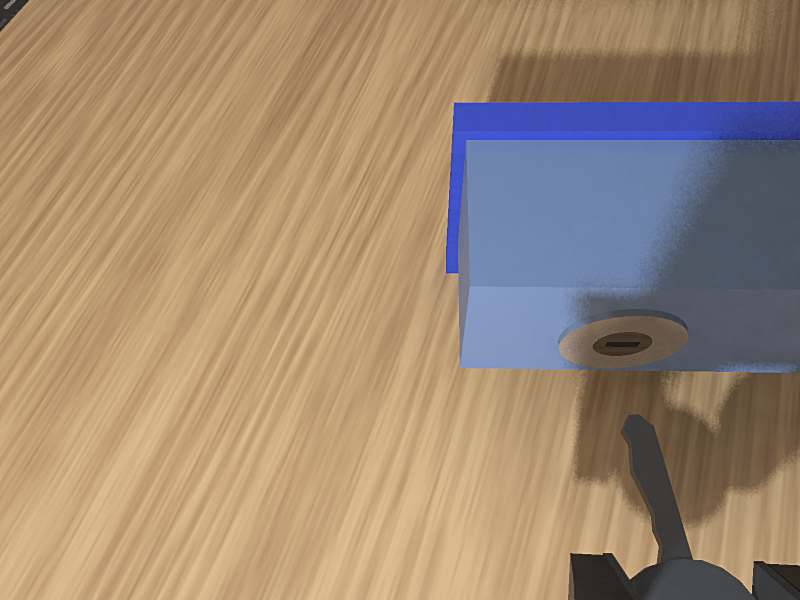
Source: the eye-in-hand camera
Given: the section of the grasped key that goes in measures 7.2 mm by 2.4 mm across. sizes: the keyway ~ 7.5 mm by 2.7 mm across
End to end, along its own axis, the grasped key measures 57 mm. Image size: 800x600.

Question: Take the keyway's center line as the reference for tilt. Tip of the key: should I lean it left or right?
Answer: Right.
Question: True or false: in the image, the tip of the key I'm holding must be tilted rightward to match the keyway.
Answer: True
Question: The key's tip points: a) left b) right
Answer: a
